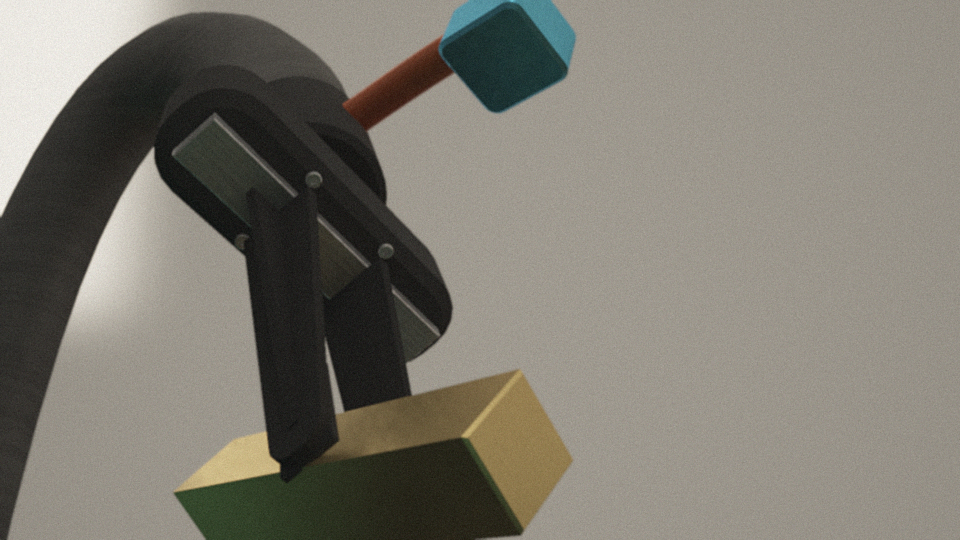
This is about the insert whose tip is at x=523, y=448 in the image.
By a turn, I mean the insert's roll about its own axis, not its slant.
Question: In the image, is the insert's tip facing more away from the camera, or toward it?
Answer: toward
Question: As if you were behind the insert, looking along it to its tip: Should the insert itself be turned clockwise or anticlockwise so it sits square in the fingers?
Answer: clockwise
